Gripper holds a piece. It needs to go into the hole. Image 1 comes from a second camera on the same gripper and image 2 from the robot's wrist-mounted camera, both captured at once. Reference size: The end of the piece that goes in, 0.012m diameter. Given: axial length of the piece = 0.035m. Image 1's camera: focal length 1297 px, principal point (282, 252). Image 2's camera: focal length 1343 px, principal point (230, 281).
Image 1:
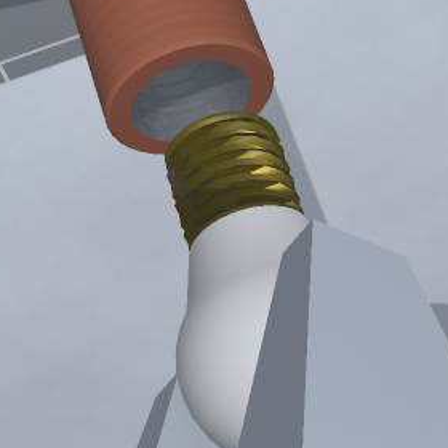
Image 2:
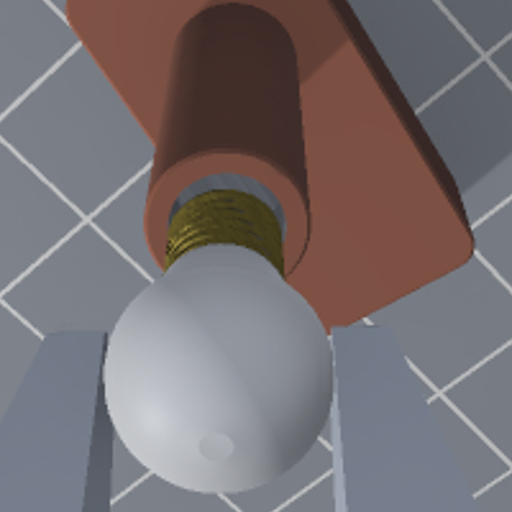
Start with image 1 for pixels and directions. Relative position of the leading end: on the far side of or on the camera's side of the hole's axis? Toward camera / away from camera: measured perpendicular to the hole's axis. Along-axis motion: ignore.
far side
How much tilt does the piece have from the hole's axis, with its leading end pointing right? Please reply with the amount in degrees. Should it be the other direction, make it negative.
2
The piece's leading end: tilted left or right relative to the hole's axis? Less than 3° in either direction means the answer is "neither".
neither
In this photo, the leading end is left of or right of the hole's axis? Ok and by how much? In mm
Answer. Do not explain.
right, 1 mm
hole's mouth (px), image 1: (191, 102)
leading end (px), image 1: (220, 147)
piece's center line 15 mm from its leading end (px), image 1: (258, 269)
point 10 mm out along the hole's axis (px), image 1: (218, 179)
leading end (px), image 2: (225, 238)
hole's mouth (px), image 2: (227, 227)
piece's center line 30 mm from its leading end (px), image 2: (217, 412)
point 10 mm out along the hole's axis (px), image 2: (225, 271)
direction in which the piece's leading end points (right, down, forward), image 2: [0.02, -0.51, 0.86]
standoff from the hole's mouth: 6 mm
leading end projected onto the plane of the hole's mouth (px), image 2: (226, 214)
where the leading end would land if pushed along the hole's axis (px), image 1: (204, 103)
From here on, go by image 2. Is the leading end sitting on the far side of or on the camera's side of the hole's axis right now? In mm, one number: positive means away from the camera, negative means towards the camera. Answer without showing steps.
-2
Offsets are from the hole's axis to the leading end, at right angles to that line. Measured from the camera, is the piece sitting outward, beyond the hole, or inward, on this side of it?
Inward
